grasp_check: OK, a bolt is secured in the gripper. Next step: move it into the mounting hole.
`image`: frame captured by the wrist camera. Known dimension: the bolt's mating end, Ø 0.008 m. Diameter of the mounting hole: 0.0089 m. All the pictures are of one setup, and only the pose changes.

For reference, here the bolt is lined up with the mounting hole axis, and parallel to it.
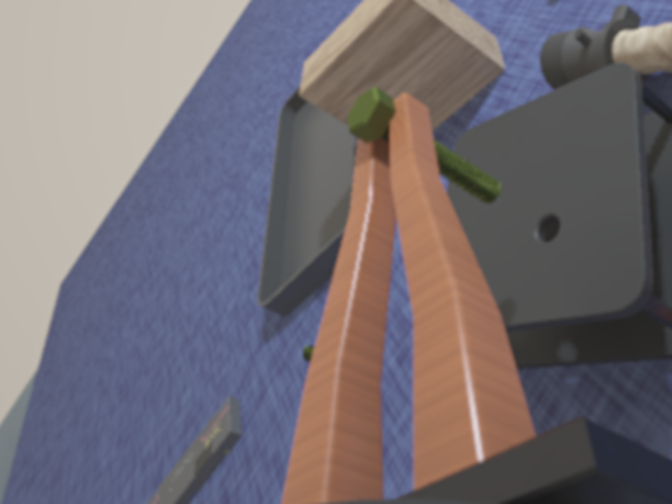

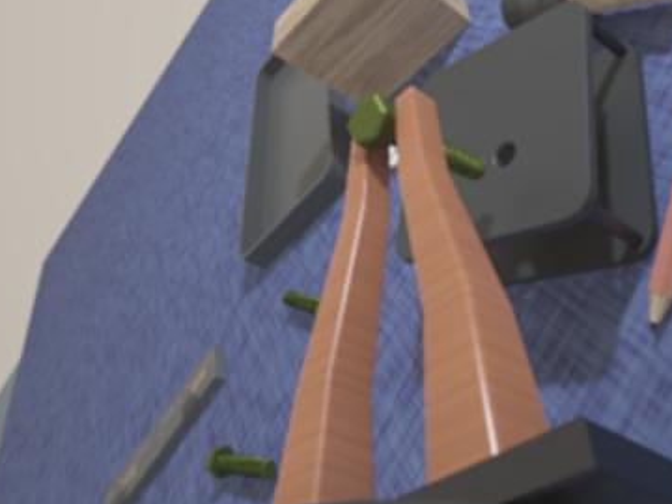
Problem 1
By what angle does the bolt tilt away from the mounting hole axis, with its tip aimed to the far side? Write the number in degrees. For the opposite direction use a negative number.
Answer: 14
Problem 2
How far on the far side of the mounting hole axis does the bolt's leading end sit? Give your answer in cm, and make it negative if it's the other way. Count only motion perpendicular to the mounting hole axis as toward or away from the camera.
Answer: -0.70
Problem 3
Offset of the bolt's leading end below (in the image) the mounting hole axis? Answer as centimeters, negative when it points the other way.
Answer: 0.89
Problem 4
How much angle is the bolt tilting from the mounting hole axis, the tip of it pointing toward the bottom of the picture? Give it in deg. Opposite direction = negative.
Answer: -4
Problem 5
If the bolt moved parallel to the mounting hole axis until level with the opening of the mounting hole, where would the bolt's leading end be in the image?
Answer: [502, 184]
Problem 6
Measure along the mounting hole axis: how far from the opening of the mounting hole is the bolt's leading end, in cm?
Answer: 1.19 cm

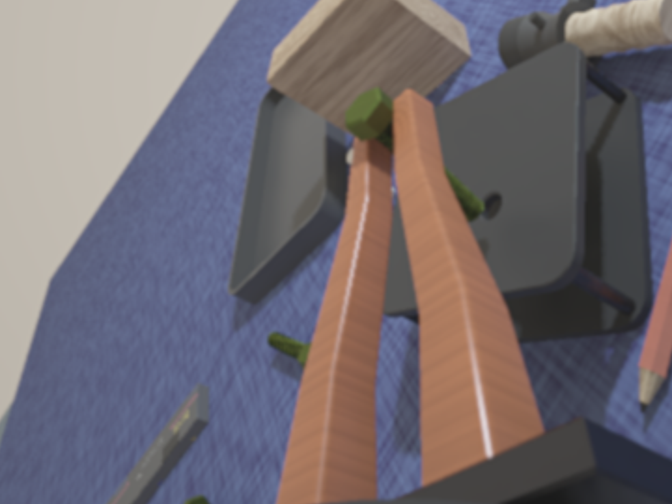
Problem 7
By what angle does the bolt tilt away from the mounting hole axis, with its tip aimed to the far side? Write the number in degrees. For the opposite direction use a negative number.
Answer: 2
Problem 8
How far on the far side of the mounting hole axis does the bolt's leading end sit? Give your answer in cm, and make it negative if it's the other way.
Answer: -0.58
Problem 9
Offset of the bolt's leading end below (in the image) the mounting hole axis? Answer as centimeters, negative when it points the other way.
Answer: 0.41
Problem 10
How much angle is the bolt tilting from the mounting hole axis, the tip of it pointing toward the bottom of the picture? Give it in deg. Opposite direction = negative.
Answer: 9
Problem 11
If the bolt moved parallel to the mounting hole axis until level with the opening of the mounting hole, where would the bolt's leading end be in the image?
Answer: [493, 223]
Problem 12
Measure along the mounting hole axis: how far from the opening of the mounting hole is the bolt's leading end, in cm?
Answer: 0.85 cm

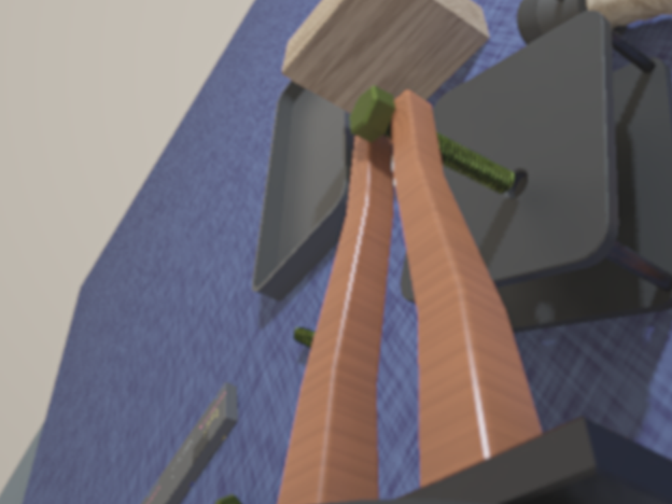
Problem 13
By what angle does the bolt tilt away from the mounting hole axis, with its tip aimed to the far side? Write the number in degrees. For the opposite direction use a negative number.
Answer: -2
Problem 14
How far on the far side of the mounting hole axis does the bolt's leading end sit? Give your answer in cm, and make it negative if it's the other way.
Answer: -0.21
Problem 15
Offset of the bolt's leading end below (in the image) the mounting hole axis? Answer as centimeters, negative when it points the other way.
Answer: 0.13
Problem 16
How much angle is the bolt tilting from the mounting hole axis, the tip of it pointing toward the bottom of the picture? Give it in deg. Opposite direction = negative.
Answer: -3
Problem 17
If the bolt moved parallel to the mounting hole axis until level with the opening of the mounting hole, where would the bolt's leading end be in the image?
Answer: [517, 189]
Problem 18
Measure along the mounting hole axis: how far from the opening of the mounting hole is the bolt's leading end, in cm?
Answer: 0.49 cm

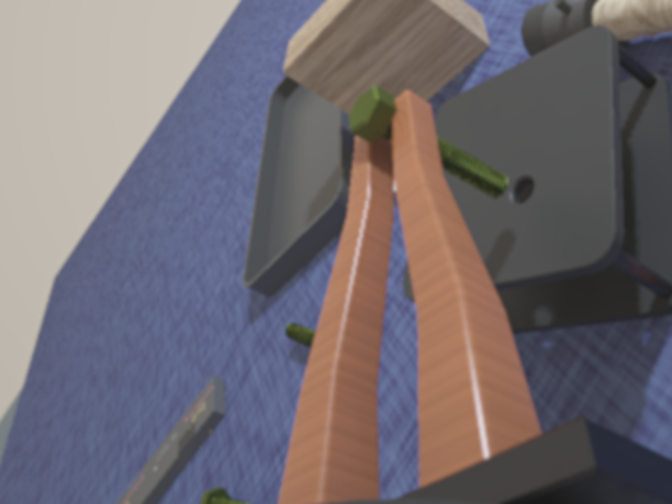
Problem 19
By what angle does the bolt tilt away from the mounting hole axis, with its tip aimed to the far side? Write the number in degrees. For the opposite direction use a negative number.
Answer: -1
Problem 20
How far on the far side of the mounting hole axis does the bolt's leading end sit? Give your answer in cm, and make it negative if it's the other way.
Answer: -0.45
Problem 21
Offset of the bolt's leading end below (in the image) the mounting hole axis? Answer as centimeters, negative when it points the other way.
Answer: 0.29
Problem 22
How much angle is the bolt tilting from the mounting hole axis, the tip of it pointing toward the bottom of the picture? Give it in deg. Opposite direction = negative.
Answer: -3
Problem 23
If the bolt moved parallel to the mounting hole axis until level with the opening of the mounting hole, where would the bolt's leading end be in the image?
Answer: [524, 203]
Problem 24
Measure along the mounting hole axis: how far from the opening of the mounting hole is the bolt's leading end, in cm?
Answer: 1.12 cm

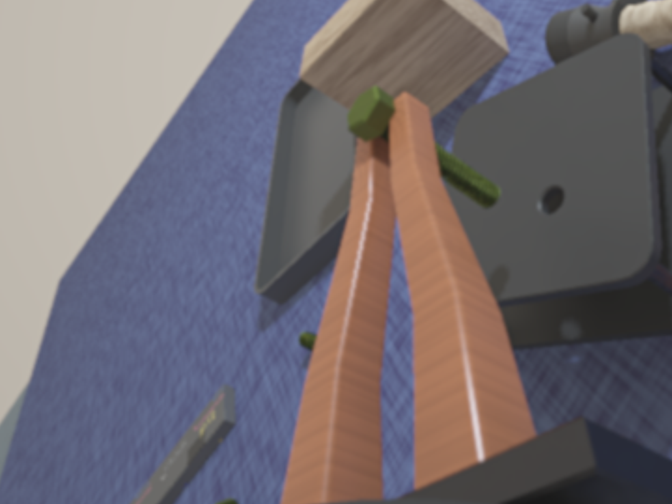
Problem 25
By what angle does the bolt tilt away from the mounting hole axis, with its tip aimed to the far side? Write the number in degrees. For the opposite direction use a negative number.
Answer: -1
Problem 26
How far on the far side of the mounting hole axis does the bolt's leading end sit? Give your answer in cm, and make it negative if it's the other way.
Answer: 0.27
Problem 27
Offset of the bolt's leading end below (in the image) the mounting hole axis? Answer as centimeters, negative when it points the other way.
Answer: 0.95
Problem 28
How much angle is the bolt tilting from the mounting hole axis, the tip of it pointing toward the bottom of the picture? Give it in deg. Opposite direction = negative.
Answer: 1
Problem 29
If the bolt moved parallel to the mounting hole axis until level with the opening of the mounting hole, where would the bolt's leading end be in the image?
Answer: [528, 222]
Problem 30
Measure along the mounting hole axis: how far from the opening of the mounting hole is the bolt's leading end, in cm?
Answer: 1.67 cm

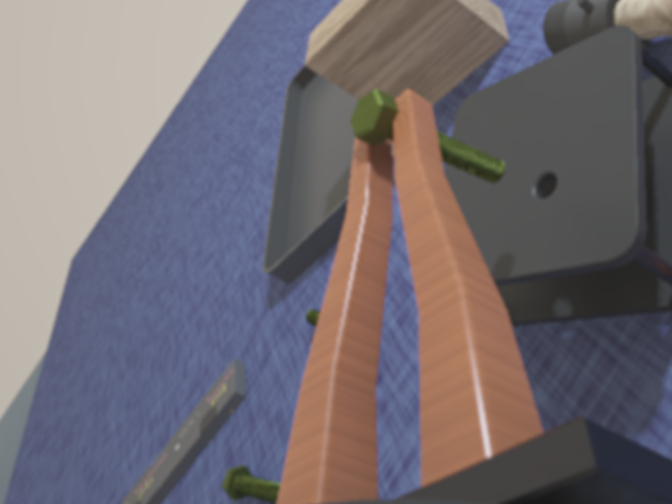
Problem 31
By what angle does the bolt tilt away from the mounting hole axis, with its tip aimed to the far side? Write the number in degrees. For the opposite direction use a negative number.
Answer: 7
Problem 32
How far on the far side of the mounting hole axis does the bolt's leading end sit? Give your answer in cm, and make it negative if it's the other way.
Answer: -0.15
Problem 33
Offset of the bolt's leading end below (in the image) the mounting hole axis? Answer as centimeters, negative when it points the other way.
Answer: 0.50
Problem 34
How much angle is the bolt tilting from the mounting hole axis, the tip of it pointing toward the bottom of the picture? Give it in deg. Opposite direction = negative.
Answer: -7
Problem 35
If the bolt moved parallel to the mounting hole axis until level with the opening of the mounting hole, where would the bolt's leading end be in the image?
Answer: [538, 200]
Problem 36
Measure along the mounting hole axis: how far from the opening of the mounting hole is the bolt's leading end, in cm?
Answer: 1.95 cm

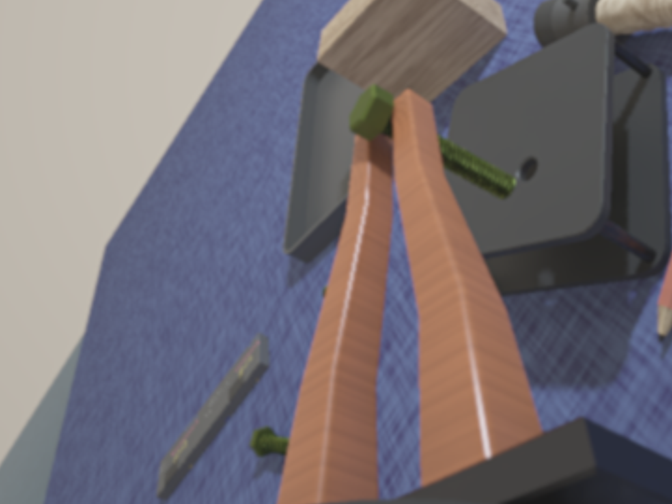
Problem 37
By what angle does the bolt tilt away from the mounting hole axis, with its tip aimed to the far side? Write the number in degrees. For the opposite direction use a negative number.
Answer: -6
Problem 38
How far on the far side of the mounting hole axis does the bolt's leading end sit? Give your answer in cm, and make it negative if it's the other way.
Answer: -3.25
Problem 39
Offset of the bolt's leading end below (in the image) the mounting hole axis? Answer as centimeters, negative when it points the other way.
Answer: 0.85
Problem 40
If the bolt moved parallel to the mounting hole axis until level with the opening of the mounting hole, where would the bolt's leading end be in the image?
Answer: [570, 226]
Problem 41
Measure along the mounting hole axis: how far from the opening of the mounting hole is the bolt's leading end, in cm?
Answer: 2.73 cm
